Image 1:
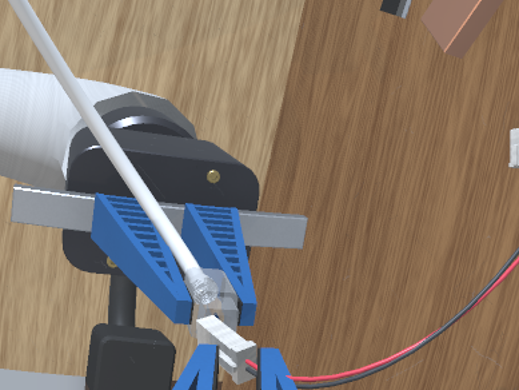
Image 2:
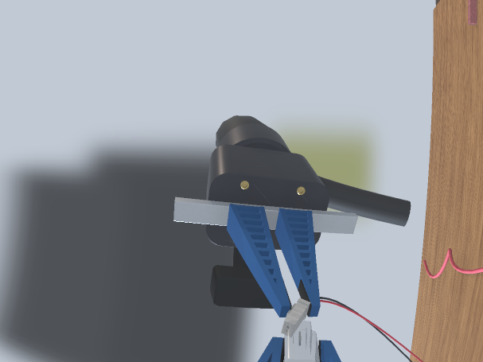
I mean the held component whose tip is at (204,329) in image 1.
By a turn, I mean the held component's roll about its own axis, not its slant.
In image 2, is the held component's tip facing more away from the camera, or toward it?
toward

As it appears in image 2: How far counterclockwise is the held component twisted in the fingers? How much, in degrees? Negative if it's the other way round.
-5

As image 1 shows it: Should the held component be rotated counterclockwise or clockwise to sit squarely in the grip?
clockwise

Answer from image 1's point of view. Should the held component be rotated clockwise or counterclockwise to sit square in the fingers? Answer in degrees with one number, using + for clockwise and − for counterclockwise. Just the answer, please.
5

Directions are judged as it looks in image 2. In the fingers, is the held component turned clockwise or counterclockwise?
clockwise
